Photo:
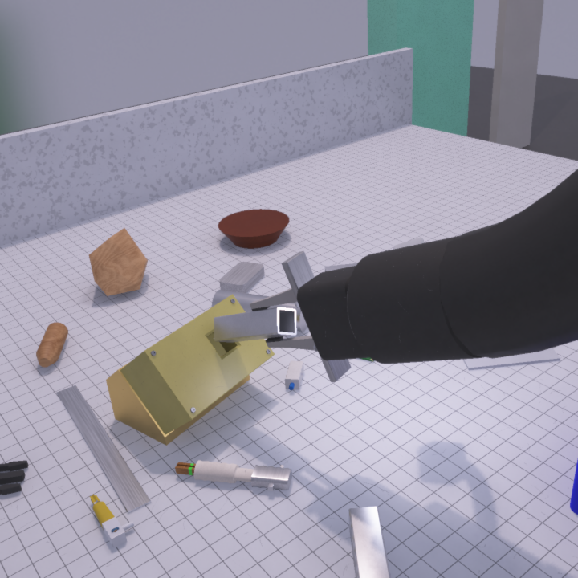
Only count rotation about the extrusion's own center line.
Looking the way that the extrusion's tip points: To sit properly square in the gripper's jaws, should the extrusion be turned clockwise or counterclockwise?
Counterclockwise
